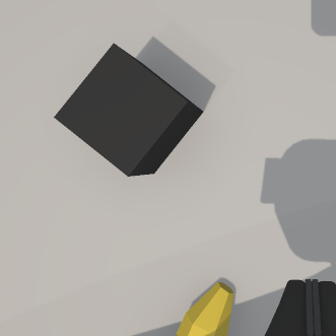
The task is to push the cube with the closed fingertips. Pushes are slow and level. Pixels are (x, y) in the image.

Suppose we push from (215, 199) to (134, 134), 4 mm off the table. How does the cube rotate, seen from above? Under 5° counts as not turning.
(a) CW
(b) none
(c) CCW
a

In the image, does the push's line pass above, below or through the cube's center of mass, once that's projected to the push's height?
Below it

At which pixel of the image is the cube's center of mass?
(135, 114)

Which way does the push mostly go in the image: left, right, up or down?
left
